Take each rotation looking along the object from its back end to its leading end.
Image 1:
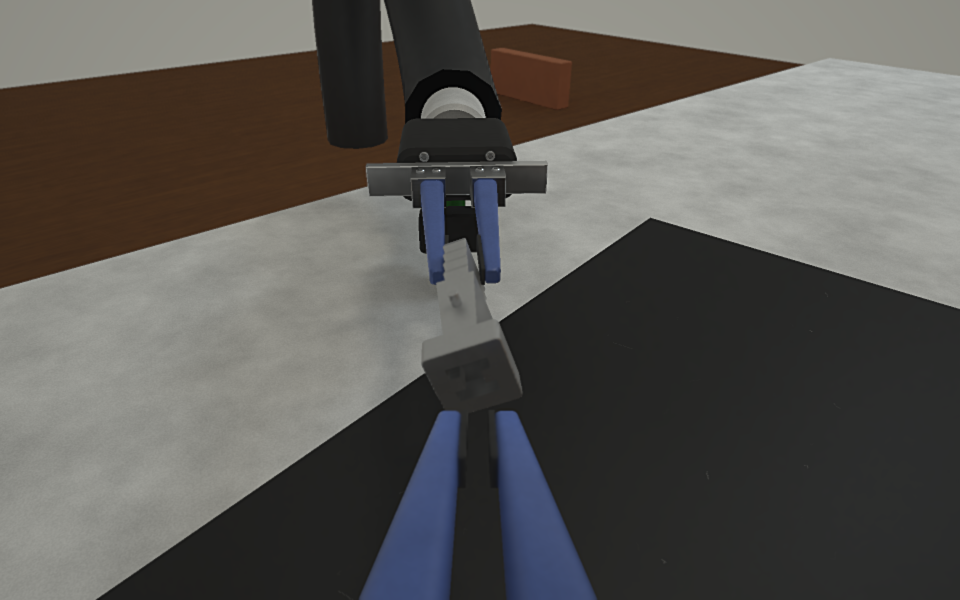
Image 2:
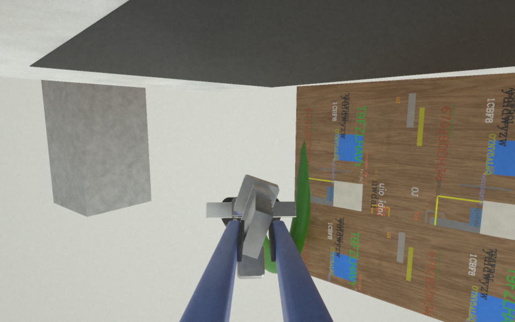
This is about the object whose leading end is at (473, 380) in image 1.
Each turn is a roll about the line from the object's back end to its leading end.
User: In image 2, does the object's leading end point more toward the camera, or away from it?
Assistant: away

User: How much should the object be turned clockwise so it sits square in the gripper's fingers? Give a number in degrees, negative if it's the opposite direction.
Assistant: -19

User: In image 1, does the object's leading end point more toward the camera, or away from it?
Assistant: toward
